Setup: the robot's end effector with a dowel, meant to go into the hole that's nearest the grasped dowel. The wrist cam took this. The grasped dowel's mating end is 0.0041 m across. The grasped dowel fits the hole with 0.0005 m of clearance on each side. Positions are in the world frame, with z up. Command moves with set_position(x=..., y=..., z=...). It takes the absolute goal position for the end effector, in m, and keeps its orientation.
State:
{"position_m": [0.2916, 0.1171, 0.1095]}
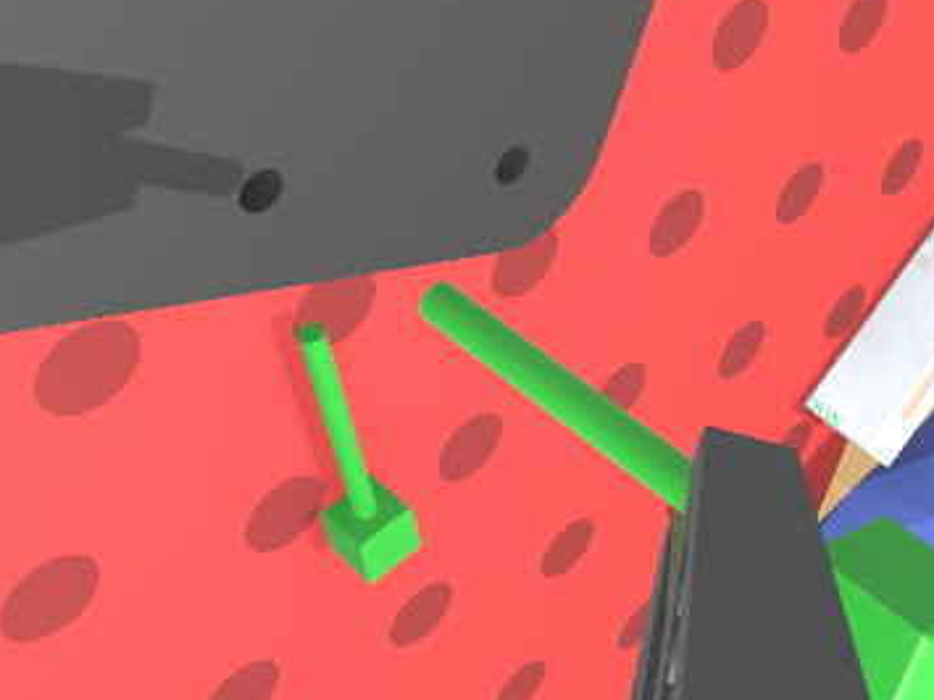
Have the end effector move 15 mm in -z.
set_position(x=0.2916, y=0.1171, z=0.0945)
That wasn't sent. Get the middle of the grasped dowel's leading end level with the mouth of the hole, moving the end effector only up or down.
set_position(x=0.2916, y=0.1171, z=0.0866)
